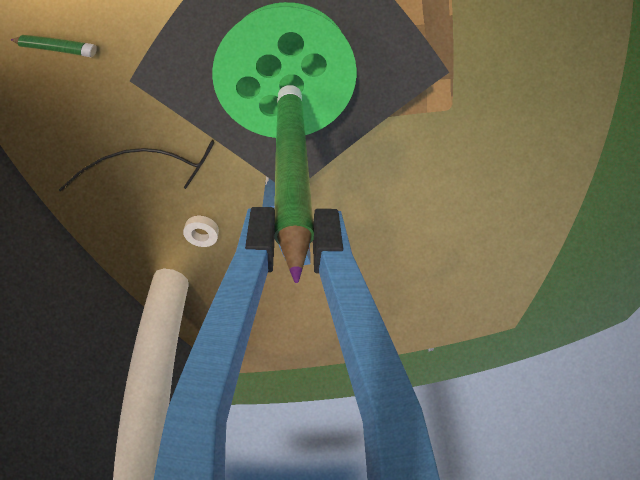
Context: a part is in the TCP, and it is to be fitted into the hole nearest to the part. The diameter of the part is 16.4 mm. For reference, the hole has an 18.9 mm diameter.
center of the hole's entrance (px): [291, 85]
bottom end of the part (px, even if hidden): [289, 95]
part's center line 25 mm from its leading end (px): [290, 112]
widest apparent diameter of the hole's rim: 25 px
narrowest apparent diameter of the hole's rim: 22 px
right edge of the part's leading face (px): [300, 95]
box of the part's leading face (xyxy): [279, 85, 300, 103]
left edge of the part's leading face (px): [279, 94]
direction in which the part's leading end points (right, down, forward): [-0.08, -0.80, 0.59]
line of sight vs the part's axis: 27°
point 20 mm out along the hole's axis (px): [290, 95]
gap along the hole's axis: 22.8 mm
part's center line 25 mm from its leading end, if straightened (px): [288, 109]

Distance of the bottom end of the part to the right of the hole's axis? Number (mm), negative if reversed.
-0.8

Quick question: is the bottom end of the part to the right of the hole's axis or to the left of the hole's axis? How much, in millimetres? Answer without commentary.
0.8 mm left

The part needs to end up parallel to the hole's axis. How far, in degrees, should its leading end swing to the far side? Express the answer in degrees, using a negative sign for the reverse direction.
5

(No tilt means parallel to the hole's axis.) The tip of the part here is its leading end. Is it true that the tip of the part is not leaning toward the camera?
No

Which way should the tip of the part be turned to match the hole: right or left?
Right

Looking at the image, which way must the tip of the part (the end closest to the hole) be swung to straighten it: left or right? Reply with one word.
right
